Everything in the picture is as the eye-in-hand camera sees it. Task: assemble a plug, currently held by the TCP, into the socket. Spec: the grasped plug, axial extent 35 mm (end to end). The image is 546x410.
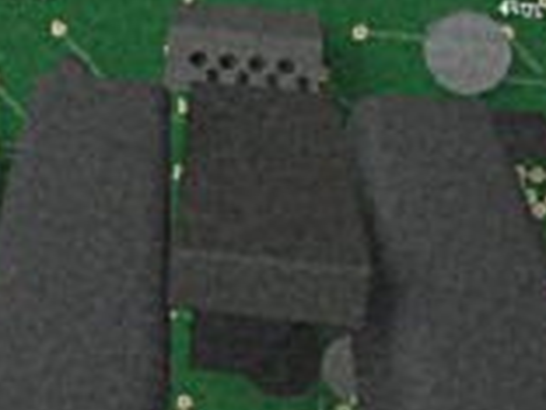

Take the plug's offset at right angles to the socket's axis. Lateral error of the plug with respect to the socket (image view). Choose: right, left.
Right

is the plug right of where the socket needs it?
yes

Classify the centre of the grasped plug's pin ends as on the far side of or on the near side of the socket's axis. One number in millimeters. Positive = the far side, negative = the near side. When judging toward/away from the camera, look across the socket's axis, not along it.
0

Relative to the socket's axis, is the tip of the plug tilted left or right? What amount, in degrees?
0.0°

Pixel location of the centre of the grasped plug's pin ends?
x=257, y=77

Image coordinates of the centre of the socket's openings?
x=242, y=64

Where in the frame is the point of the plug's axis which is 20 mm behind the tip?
x=262, y=178

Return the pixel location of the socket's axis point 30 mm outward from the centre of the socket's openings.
x=244, y=225

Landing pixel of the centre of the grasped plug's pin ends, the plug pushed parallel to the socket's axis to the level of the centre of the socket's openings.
x=256, y=65

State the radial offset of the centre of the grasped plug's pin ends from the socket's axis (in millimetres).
1 mm
